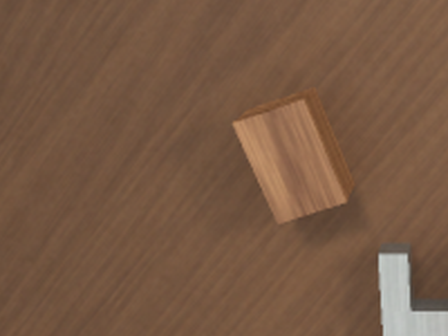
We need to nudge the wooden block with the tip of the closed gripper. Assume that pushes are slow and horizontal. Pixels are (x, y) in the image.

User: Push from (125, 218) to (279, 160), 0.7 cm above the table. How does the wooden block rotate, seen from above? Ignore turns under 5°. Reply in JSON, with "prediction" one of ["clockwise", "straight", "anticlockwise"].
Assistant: {"prediction": "straight"}
